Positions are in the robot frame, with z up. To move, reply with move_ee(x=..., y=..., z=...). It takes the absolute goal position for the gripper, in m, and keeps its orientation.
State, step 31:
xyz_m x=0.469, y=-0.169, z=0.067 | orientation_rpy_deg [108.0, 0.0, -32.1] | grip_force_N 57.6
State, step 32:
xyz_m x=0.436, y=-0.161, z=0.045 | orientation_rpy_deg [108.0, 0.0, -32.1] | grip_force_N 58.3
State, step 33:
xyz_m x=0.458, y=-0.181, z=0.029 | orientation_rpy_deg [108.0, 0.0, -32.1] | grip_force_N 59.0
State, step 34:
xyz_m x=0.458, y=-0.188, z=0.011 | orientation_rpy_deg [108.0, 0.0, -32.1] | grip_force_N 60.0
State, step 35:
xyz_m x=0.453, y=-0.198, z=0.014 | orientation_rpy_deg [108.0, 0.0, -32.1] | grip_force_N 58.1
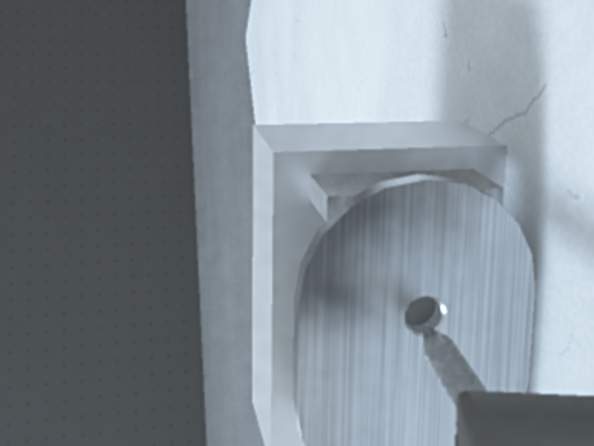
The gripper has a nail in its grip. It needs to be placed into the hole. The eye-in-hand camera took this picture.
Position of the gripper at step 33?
x=0.458, y=-0.181, z=0.029

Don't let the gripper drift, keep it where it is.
move_ee(x=0.453, y=-0.198, z=0.014)
